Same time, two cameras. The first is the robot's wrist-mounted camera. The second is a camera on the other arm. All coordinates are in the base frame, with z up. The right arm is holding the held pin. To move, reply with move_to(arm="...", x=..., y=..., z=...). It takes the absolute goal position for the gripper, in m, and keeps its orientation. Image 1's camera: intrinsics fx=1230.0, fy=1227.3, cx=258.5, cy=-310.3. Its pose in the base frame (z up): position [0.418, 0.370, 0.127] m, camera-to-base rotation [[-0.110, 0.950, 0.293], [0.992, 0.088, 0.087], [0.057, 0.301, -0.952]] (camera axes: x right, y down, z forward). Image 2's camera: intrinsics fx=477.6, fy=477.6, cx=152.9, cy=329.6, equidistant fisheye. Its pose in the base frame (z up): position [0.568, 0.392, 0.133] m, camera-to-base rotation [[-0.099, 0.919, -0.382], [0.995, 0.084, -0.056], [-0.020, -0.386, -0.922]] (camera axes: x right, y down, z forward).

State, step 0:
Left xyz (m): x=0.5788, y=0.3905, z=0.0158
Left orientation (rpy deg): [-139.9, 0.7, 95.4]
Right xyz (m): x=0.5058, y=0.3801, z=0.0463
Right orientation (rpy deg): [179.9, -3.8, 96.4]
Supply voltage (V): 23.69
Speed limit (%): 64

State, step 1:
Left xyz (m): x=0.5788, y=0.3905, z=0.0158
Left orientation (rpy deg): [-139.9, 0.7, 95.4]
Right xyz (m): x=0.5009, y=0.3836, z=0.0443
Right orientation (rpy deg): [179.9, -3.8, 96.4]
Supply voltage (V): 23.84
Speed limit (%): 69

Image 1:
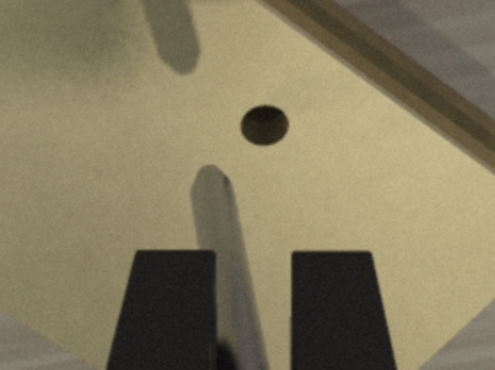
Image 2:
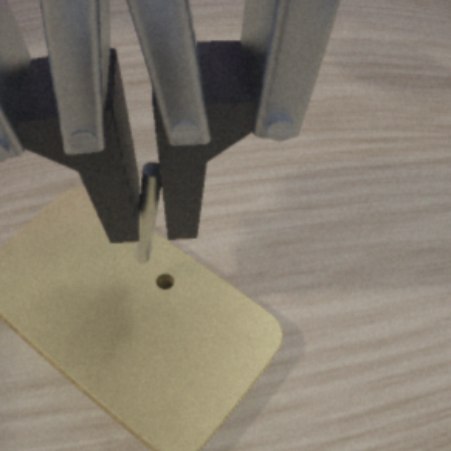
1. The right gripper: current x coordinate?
0.5009 m

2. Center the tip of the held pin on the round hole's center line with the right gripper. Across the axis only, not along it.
move_to(arm="right", x=0.5017, y=0.3900, z=0.0443)

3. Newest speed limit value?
69%

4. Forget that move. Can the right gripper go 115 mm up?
move_to(arm="right", x=0.5009, y=0.3836, z=0.1593)
